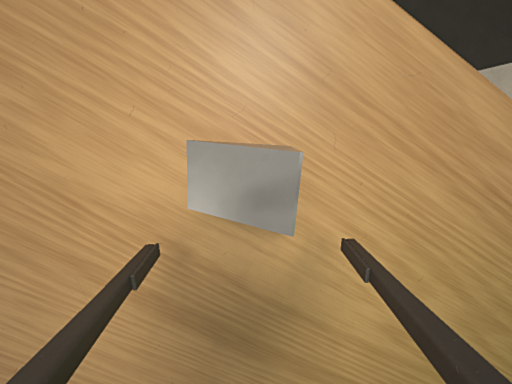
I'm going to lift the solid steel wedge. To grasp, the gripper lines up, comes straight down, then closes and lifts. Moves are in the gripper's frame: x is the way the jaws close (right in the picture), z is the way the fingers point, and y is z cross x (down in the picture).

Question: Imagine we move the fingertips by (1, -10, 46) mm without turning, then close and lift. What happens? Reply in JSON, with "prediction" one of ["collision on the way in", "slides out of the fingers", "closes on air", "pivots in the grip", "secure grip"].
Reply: {"prediction": "slides out of the fingers"}
